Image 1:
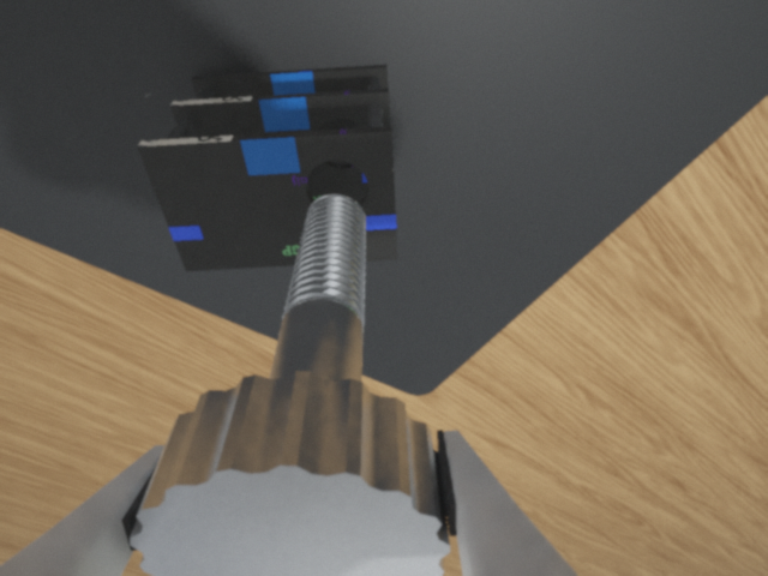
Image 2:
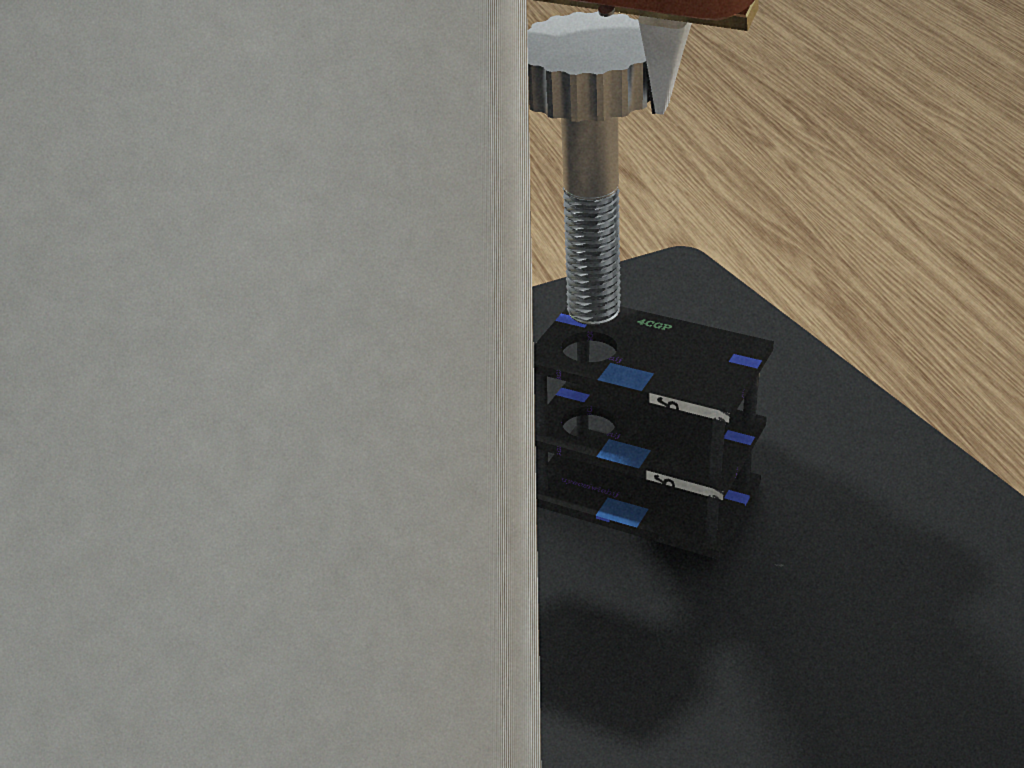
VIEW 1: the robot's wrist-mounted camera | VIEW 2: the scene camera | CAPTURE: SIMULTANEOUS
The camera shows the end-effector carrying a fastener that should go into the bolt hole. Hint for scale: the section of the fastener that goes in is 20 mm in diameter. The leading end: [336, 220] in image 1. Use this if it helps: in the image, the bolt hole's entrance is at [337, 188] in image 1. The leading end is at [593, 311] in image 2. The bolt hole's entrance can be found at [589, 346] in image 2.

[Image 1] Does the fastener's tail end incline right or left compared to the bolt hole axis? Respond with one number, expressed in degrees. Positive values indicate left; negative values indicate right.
1
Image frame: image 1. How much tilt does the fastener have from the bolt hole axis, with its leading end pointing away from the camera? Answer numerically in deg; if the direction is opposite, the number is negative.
4
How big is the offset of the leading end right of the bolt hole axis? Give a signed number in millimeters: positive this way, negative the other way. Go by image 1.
1
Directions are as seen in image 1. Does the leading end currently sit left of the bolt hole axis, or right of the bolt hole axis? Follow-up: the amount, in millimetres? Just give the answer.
right, 1 mm
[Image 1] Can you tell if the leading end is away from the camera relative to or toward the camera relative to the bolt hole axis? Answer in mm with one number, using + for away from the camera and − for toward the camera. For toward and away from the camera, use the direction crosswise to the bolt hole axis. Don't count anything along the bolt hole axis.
4
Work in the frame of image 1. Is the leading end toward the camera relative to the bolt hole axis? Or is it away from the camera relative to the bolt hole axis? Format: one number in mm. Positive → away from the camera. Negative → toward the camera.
4
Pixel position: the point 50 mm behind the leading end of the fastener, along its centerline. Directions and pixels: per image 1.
[323, 318]
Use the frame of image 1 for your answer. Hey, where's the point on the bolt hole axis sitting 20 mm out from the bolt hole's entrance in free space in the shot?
[333, 221]
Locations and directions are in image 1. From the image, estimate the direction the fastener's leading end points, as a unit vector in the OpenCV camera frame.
[-0.02, -0.59, 0.81]
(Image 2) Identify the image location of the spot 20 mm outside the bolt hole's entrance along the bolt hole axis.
[589, 301]
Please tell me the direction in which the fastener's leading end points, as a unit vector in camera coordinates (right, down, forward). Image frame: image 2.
[0.05, 0.79, 0.62]
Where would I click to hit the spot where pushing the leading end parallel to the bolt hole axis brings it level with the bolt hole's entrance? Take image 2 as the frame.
[593, 341]
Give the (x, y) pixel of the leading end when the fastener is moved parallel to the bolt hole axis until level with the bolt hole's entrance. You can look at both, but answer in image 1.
[338, 198]
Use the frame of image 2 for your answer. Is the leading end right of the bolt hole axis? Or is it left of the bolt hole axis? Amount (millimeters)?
right, 1 mm
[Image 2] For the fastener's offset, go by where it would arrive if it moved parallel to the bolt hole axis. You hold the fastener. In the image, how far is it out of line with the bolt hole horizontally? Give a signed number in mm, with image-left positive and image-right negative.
-1 mm
